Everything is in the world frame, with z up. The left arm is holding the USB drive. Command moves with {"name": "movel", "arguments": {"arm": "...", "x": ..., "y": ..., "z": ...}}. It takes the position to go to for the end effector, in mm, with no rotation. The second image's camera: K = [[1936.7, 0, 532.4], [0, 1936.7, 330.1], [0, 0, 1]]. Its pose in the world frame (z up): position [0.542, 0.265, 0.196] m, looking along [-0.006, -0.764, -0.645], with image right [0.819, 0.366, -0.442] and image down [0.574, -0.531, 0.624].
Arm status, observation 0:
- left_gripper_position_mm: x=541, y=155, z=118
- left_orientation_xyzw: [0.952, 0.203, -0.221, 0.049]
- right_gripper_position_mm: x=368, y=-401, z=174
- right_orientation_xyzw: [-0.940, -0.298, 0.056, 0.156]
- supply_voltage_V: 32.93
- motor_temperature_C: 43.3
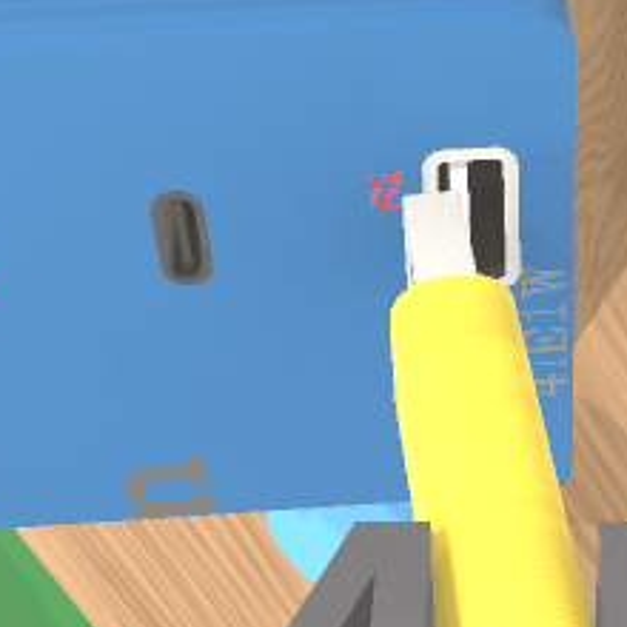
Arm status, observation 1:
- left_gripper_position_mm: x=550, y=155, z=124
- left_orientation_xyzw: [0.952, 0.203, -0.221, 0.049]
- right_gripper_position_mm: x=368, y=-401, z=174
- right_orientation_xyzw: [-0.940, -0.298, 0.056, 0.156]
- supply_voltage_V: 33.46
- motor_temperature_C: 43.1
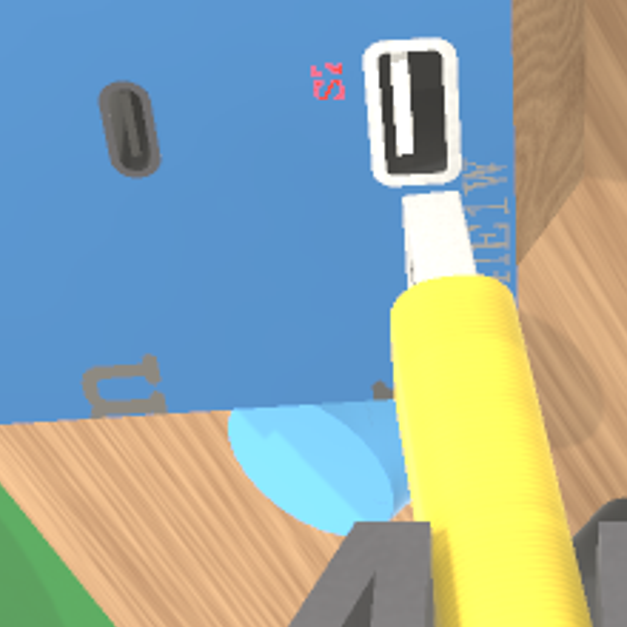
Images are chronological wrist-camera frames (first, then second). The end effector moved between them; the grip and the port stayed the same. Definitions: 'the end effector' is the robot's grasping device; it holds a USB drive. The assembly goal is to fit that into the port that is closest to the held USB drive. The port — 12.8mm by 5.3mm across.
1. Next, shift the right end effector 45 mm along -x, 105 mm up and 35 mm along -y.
{"name": "movel", "arguments": {"arm": "right", "x": 323, "y": -436, "z": 279}}
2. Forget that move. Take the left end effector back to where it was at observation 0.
{"name": "movel", "arguments": {"arm": "left", "x": 541, "y": 155, "z": 118}}
